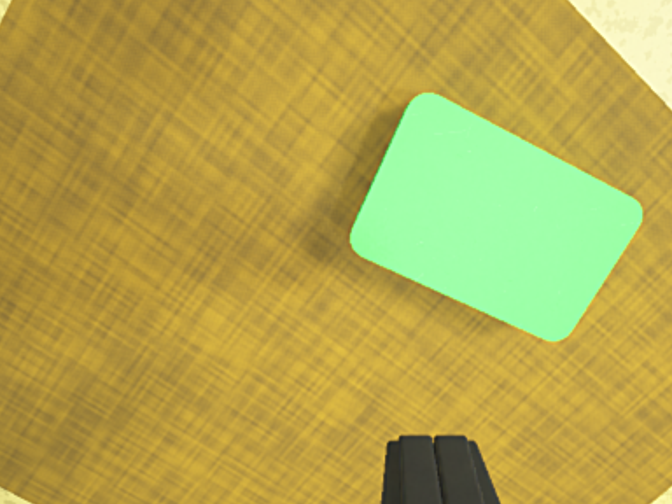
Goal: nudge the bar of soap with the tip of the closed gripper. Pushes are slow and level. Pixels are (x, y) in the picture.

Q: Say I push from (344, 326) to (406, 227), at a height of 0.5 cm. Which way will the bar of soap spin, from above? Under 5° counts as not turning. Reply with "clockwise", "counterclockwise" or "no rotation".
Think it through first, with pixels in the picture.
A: In the picture, it goes mostly up.
The center of mass is at (488, 221). Projected to the push's height, it's at (484, 217).
The push's line passes left of the center of mass.
Pushing up, left of the center of mass, turns it clockwise.
Answer: clockwise
